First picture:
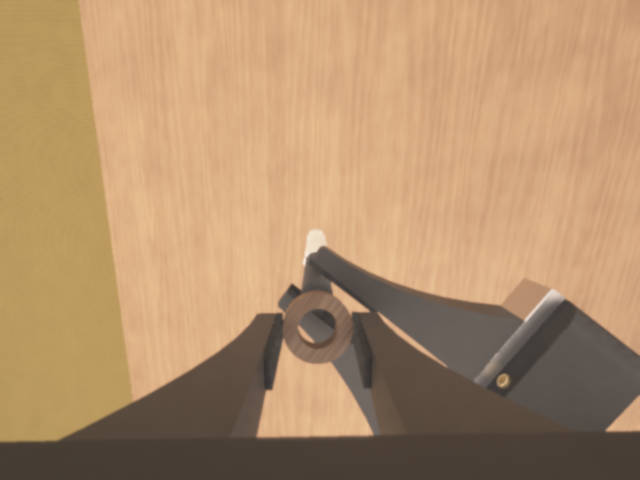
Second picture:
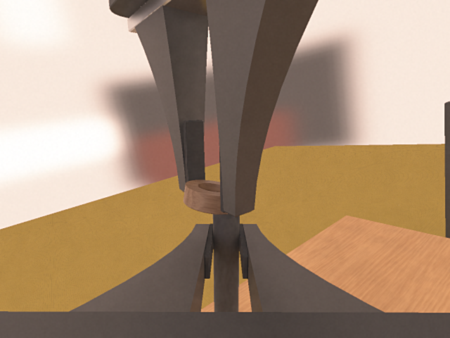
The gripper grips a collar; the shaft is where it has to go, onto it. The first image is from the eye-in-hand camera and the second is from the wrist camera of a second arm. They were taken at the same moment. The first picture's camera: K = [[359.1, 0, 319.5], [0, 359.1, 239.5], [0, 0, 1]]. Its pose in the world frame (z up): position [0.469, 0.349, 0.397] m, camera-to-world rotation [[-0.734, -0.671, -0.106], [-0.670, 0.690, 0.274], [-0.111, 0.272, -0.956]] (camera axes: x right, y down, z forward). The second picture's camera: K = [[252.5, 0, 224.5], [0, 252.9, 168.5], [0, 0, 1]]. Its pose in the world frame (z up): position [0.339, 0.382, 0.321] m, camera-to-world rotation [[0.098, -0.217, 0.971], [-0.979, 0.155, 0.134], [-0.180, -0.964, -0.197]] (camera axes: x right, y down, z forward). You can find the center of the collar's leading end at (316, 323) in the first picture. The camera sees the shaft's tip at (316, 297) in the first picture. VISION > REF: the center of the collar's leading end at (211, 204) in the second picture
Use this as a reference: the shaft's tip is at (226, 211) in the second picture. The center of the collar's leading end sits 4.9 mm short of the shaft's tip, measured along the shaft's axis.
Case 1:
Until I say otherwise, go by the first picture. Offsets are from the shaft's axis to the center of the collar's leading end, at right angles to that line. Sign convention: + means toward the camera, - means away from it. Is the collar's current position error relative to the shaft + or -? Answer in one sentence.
The error is -.
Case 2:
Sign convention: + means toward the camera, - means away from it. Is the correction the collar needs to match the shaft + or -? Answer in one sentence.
The correction is +.
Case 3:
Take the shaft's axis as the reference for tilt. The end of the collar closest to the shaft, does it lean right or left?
It leans left.
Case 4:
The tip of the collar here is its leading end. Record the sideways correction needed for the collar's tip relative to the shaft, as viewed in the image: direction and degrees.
Right, 4°
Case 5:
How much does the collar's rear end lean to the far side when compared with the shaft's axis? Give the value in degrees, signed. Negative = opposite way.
-9
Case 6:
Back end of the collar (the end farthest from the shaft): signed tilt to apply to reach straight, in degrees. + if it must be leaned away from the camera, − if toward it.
9°
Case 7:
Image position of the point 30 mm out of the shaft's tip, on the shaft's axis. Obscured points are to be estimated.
(317, 330)
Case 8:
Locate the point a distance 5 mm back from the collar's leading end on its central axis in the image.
(317, 327)
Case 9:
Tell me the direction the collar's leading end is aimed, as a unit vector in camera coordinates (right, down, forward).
[-0.07, 0.01, 1.00]
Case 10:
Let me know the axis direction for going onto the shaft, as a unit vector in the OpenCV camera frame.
[-0.01, -0.14, 0.99]
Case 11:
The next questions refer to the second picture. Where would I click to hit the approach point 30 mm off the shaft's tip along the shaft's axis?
(226, 142)
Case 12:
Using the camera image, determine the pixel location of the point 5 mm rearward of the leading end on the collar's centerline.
(212, 192)
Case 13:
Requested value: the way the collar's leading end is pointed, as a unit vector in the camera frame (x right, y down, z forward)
[-0.15, 0.97, 0.18]
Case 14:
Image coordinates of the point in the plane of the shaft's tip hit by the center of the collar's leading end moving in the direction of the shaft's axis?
(211, 215)
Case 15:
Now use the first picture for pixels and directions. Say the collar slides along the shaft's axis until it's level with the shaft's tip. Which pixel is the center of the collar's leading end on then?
(316, 318)
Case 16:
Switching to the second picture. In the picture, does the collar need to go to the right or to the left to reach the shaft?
It needs to go to the right.
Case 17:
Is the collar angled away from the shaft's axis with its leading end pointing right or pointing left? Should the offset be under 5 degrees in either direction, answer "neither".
Left
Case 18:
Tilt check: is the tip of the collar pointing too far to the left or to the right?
left
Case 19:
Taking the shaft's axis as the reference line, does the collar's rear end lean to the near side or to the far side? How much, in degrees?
Far side, 2 degrees
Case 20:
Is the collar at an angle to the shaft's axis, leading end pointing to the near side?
Yes
